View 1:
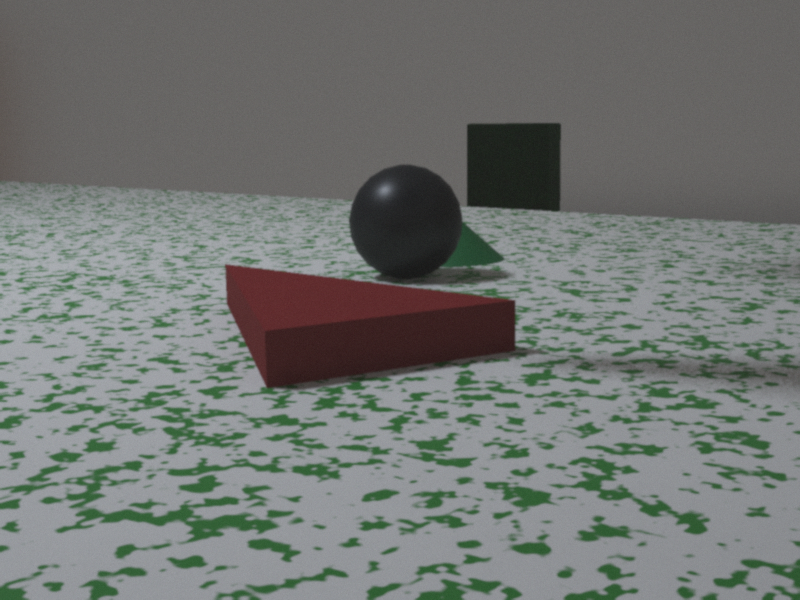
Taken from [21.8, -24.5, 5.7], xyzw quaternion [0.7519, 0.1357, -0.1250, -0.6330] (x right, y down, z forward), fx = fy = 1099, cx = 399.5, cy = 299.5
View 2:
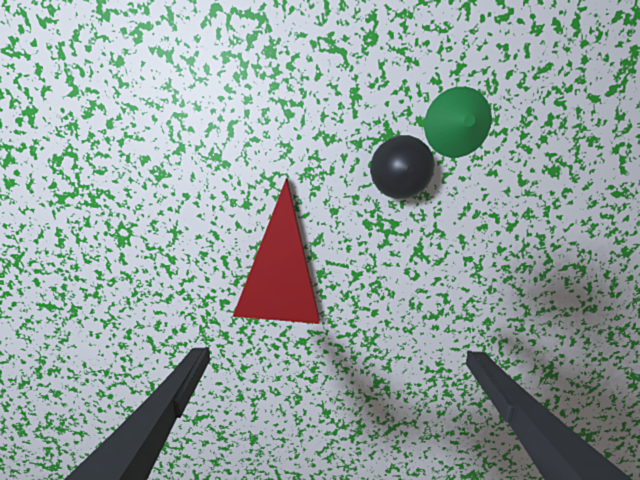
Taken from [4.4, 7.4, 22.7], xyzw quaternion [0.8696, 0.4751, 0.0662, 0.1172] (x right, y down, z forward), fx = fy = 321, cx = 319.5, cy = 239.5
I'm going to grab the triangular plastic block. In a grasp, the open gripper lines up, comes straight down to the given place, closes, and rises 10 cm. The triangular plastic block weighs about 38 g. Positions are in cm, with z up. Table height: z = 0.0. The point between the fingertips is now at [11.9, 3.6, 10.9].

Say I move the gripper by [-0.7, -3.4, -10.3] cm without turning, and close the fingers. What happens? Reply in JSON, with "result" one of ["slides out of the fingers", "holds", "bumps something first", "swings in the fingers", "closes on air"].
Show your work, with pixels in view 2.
Open fingertips: [213, 283] and [359, 285]
Their height above the table: 0.5 cm
Way in: clear.
The fingers overlap it by 0.7 cm from their tips.
Width at the pads: 5.0 cm
Once gripped, the pads press on it about 15° from head-on.
Weight: about 38 g
Center of mass: [279, 273], 0.9 cm horizontally from the middle of where it's gripped
The pads can hold that.
Answer: {"result": "holds"}
